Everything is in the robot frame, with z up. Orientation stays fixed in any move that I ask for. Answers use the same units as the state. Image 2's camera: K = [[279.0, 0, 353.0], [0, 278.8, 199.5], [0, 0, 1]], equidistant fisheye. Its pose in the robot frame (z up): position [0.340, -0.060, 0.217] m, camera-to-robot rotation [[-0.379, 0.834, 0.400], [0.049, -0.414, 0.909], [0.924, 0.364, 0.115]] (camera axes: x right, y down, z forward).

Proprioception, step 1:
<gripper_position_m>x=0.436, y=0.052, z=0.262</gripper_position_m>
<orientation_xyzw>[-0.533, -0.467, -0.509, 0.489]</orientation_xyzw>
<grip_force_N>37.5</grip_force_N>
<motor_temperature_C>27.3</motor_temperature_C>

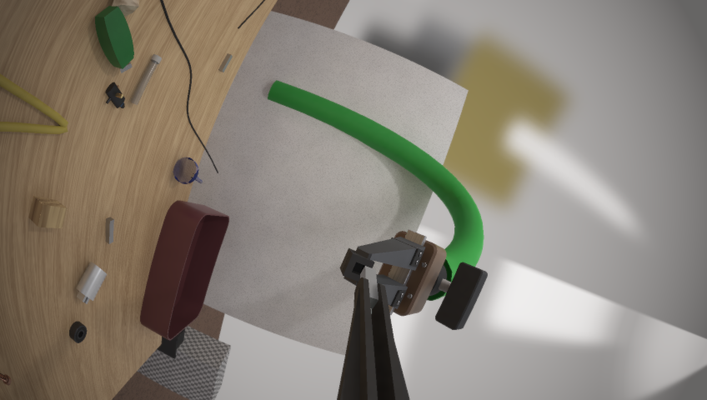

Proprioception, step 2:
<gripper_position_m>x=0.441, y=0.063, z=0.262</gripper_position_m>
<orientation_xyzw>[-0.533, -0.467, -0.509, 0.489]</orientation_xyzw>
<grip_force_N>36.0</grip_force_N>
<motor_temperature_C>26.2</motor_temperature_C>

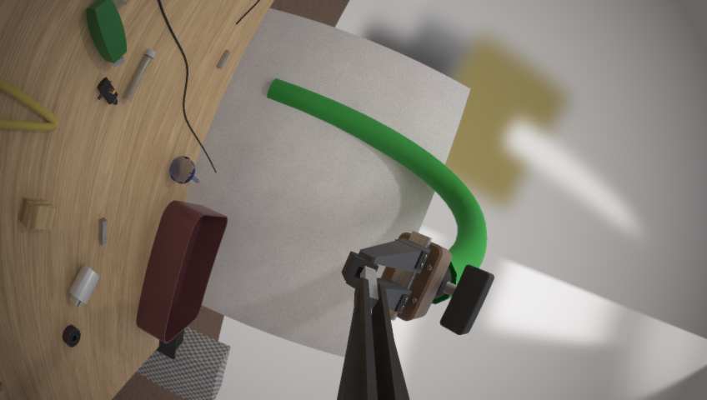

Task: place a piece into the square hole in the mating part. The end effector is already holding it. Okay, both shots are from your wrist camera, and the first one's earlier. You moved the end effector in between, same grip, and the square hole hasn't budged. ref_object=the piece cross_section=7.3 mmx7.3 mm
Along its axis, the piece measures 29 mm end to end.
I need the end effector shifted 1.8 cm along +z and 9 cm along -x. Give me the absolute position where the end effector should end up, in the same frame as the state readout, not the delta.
x=0.351, y=0.063, z=0.280
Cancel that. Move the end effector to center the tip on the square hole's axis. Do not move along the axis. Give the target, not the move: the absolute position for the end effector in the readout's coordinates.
x=0.445, y=0.061, z=0.262
